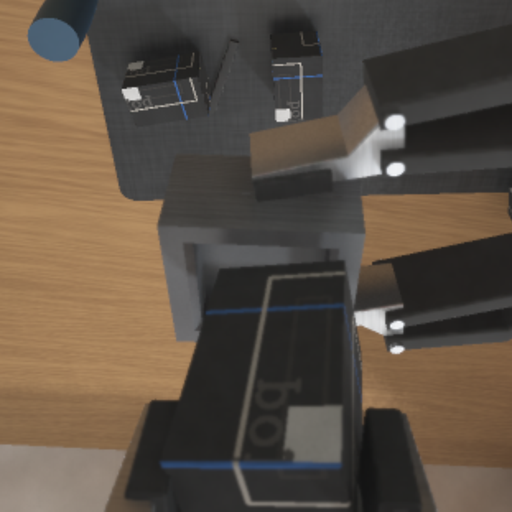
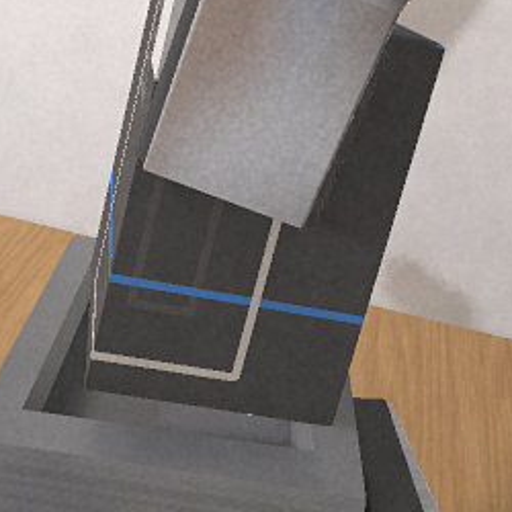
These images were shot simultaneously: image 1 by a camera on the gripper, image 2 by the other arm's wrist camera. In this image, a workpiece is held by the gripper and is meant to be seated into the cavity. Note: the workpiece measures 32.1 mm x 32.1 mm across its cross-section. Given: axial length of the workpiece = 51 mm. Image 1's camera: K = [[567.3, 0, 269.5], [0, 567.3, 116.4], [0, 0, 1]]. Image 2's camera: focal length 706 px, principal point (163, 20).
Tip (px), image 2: (195, 331)
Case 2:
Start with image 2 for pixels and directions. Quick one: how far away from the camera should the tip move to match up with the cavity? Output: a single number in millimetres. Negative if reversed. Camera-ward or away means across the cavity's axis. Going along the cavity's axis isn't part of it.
8.9
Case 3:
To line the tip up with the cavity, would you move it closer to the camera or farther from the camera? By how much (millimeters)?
8.9 mm farther
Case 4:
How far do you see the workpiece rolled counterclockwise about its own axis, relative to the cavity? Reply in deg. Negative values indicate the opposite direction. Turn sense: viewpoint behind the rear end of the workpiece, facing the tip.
13
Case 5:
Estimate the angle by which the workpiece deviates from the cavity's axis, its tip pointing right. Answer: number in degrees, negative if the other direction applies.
-12
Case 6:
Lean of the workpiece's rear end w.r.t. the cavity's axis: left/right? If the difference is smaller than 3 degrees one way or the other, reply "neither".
Right
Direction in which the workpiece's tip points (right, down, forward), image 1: [0.13, -0.44, 0.89]
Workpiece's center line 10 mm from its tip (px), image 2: (211, 270)
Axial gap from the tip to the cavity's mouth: 7.2 mm
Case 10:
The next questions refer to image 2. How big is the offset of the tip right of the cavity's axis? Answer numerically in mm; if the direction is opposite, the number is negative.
2.0
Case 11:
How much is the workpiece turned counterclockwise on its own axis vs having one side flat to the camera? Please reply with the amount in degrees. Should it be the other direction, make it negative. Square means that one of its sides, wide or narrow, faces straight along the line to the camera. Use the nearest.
15
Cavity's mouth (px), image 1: (261, 293)
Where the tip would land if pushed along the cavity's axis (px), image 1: (292, 288)
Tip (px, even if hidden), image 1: (292, 311)
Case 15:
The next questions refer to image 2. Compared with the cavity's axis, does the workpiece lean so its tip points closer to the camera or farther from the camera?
Closer
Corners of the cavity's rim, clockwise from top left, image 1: (191, 248), (330, 253), (322, 332), (200, 327)
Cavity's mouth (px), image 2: (182, 333)
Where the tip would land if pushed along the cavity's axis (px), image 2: (194, 373)
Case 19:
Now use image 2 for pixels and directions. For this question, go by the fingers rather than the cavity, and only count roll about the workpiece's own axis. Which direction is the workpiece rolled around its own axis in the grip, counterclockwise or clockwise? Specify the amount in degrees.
12 degrees counterclockwise
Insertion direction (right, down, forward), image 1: [0.04, -0.61, 0.79]
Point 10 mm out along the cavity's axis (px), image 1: (258, 325)
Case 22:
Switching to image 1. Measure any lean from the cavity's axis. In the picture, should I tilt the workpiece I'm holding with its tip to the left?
Yes
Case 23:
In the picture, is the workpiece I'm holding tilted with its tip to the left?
No
